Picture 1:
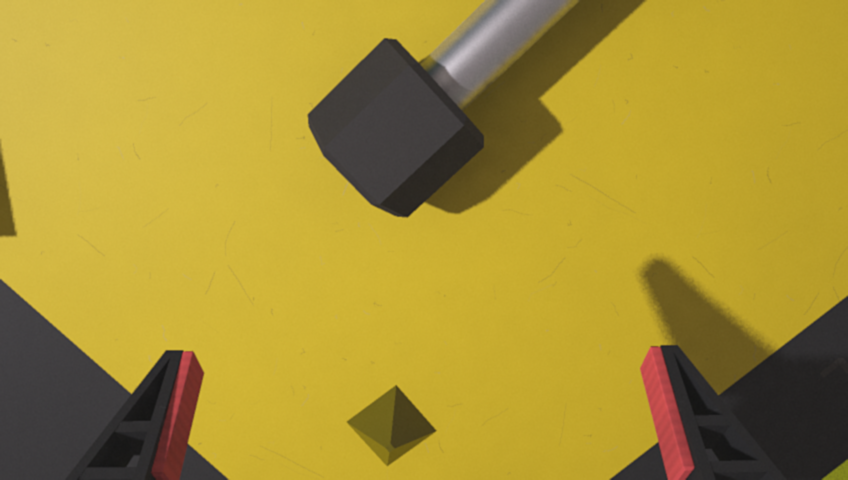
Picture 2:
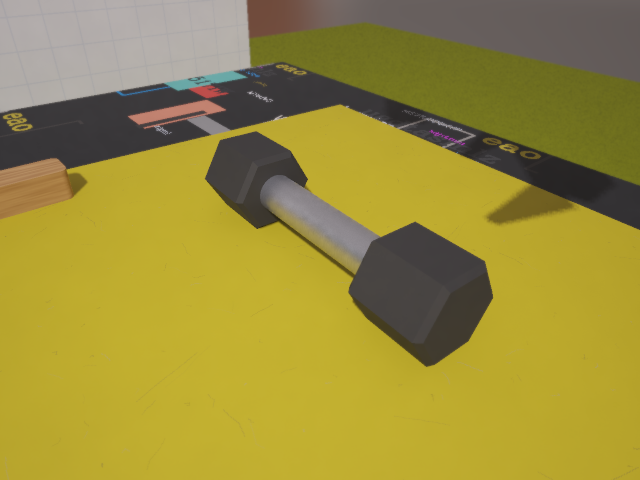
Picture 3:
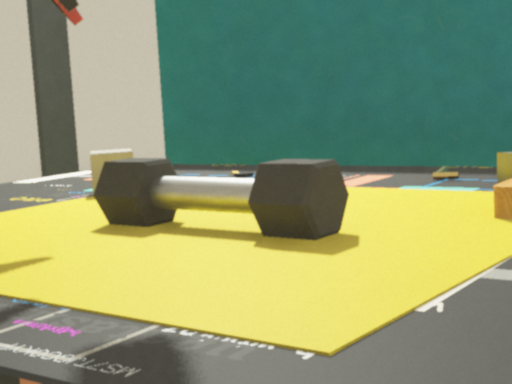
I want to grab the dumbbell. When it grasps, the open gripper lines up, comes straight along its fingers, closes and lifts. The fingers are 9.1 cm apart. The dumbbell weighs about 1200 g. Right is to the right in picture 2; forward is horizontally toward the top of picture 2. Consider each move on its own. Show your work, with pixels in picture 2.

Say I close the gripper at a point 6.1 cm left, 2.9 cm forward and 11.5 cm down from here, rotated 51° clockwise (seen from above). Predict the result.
Open fingertips: [290, 249] and [429, 198]
Their height above the table: 4.1 cm
Way in: clear.
Between the pads: nothing. They close 0.4 cm short of it.
Answer: The fingers miss it, and close on air.

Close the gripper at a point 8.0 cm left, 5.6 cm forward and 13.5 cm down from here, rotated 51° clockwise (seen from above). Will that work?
Open fingertips: [257, 250] and [386, 206]
Their height above the table: 2.1 cm
Way in: clear.
The fingers overlap it by 2.1 cm from their tips.
Width at the pads: 2.4 cm
Once gripped, the pads press on it about 5° from head-on.
Weight: about 1200 g
Center of mass: [324, 225]
The pads can hold that.
Answer: Yes
